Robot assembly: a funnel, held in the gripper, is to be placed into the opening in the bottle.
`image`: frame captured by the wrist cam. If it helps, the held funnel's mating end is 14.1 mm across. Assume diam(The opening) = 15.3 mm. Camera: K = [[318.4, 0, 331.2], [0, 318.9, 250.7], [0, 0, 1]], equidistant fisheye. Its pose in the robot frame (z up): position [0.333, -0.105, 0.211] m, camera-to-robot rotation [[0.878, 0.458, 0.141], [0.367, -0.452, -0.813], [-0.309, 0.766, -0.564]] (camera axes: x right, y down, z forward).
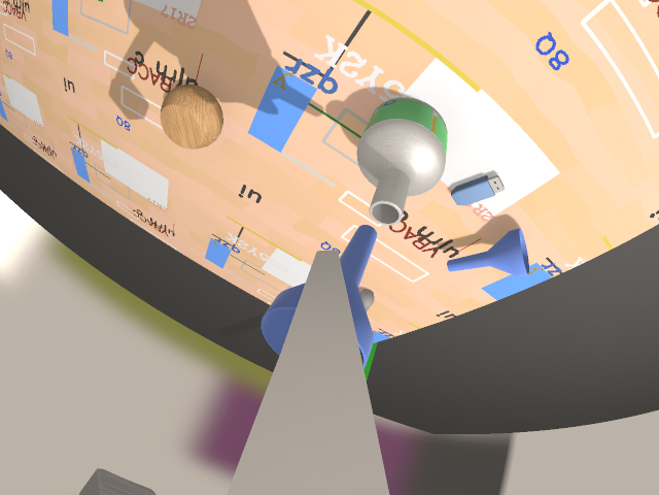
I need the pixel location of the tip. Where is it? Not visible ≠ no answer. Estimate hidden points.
(366, 233)
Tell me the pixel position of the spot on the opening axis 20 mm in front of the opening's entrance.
(377, 241)
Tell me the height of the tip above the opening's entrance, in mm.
14 mm
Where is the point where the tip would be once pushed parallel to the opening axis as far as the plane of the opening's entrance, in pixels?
(373, 214)
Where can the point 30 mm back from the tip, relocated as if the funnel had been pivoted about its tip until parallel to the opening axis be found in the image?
(351, 280)
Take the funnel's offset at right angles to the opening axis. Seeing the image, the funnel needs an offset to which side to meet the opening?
The right
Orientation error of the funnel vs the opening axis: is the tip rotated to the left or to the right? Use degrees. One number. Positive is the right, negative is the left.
4
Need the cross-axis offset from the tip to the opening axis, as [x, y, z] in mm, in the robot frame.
[5.0, 5.4, 0.0]
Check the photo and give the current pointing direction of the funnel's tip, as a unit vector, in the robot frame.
[0.14, -0.21, -0.97]
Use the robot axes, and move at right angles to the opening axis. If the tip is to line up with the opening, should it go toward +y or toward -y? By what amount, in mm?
+y, 5 mm
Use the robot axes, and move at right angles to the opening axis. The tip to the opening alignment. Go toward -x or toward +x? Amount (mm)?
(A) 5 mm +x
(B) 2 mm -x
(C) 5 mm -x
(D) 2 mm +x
A
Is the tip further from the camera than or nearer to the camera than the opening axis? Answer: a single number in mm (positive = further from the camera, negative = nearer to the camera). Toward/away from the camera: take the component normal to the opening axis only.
4
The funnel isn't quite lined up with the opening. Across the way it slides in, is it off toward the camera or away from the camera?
away
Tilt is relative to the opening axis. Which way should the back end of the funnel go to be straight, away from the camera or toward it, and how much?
Away from the camera, 14 degrees.
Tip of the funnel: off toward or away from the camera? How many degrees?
Away, 14°
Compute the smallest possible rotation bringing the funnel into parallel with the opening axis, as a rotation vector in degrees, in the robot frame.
[12, 8, 0]
